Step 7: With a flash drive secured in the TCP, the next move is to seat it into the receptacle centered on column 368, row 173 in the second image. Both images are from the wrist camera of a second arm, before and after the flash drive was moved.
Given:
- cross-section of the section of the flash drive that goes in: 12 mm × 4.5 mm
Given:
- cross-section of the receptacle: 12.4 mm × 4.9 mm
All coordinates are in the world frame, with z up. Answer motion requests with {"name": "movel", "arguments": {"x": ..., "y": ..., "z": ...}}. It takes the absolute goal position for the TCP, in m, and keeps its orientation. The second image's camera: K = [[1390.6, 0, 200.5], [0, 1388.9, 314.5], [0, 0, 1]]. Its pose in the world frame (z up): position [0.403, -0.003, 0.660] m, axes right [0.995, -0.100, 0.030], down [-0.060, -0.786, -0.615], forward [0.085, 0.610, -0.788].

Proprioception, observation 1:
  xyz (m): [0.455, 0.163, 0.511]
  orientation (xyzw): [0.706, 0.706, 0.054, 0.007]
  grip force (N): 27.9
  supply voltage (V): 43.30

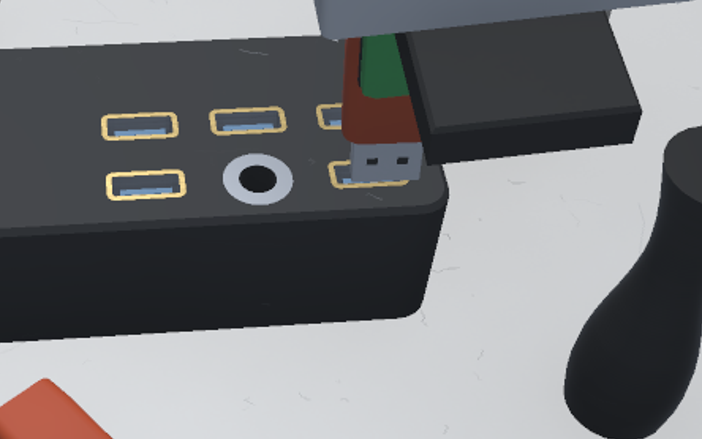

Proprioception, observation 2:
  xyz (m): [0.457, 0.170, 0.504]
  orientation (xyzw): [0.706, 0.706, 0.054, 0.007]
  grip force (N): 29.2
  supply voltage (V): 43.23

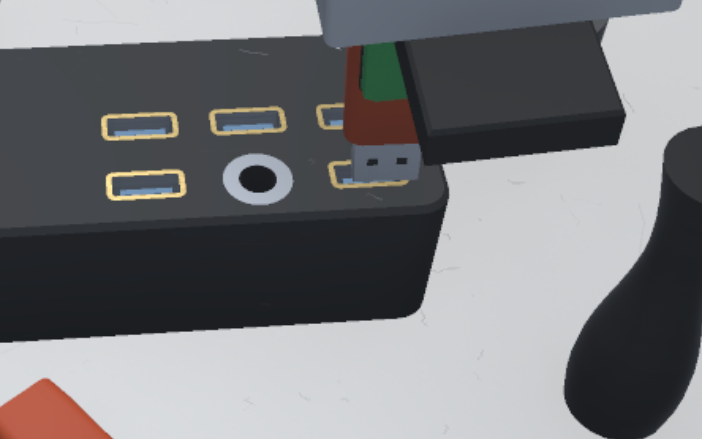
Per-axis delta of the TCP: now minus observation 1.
[0.002, 0.007, -0.007]
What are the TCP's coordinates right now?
[0.457, 0.170, 0.504]
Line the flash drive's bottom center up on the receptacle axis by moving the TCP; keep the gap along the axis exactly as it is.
{"name": "movel", "arguments": {"x": 0.454, "y": 0.171, "z": 0.504}}
